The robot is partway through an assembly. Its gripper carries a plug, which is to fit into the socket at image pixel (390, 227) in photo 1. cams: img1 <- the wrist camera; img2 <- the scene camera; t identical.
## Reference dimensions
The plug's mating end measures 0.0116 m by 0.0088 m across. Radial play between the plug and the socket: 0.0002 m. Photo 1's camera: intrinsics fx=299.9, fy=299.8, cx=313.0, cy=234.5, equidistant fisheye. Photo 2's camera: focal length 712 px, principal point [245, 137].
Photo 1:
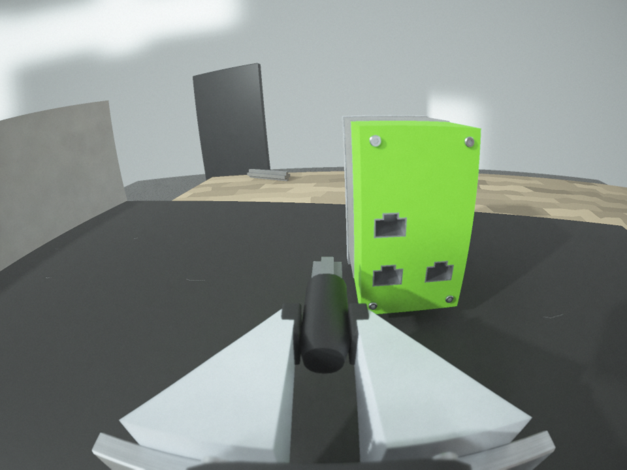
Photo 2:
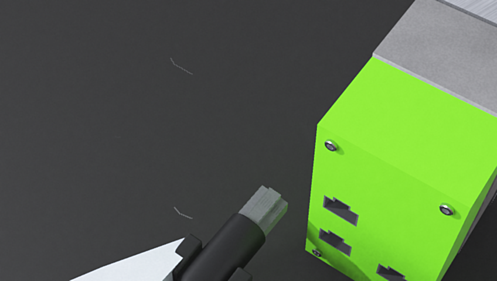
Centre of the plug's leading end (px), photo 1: [327, 268]
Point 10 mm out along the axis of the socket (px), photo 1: [395, 238]
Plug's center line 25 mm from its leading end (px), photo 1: [325, 305]
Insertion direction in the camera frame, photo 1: [0.03, -0.42, 0.91]
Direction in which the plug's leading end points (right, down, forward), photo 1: [0.06, -0.42, 0.90]
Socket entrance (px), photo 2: [340, 210]
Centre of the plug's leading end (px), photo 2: [274, 197]
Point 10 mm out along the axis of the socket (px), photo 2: [324, 233]
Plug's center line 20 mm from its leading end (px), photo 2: [241, 237]
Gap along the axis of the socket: 0 mm
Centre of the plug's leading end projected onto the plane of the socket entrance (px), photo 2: [275, 197]
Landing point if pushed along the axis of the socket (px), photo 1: [327, 267]
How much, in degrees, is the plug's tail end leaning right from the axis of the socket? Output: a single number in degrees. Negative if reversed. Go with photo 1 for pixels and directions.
-2.0
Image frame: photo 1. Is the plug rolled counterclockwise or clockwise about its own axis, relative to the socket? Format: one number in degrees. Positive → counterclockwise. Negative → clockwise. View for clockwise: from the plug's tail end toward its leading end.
-3.7
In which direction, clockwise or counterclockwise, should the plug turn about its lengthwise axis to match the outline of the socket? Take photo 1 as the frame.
Counterclockwise
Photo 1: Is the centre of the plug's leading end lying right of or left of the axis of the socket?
Left
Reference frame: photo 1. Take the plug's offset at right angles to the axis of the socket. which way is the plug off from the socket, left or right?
left
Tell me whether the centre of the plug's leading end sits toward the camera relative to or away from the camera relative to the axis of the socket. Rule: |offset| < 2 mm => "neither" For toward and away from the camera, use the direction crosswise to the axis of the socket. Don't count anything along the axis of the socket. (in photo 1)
Away
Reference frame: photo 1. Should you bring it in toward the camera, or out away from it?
In toward the camera
